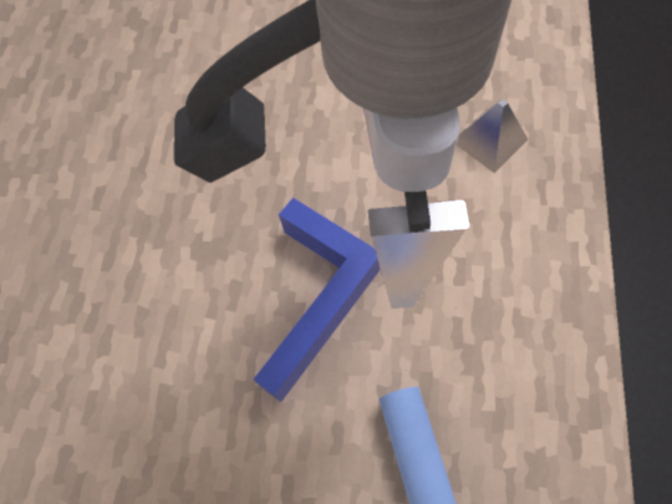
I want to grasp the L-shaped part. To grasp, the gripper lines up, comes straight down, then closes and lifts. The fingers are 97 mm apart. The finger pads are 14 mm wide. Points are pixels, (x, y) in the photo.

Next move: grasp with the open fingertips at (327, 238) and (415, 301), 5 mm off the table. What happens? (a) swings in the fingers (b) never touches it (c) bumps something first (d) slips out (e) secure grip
c
